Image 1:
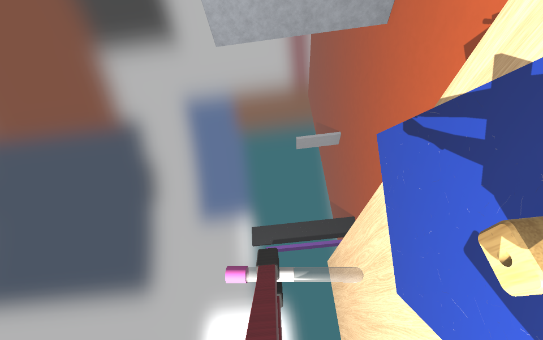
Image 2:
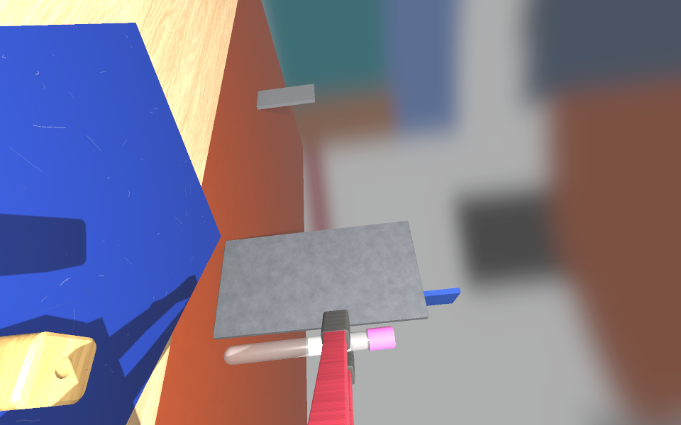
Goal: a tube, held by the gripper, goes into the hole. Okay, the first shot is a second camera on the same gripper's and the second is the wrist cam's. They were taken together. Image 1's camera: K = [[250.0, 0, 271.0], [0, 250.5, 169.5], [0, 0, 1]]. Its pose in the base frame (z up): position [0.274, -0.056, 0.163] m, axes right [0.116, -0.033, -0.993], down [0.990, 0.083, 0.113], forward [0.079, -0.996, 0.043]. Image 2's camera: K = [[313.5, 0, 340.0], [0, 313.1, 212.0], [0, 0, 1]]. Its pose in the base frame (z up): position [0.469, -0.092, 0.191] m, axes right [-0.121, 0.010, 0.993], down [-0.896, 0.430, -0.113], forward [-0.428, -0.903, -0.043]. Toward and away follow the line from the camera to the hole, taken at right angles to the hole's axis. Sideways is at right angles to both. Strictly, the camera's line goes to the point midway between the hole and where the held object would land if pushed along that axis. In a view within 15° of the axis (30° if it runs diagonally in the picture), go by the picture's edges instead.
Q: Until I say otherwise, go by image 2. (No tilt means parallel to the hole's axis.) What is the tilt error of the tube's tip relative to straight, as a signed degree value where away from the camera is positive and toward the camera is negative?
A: -6°
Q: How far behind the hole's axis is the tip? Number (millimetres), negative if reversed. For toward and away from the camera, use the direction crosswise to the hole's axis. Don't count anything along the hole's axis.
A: -2
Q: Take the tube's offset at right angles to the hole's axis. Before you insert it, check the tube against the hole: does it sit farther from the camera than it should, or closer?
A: Closer
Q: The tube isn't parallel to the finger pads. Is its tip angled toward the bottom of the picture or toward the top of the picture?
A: up
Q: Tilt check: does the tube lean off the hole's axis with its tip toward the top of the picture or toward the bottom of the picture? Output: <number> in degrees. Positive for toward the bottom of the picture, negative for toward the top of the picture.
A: +1
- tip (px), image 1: (363, 274)
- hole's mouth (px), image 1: (504, 258)
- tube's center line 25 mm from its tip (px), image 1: (319, 274)
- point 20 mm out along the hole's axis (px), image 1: (468, 261)
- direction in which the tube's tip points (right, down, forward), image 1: [0.99, -0.05, -0.12]
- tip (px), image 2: (224, 356)
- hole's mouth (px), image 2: (64, 367)
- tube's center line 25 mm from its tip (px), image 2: (277, 350)
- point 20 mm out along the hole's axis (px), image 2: (103, 364)
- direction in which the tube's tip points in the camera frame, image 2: [-0.99, 0.09, -0.05]
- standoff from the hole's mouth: 82 mm
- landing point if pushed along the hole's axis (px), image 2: (59, 372)
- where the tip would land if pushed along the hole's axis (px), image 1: (508, 260)
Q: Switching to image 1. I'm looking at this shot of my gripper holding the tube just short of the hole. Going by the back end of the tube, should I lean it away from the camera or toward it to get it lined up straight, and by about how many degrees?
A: Toward the camera, 2°
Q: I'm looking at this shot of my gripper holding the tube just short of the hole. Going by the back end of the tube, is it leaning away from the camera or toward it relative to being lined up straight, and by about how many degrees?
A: Away from the camera, 2°
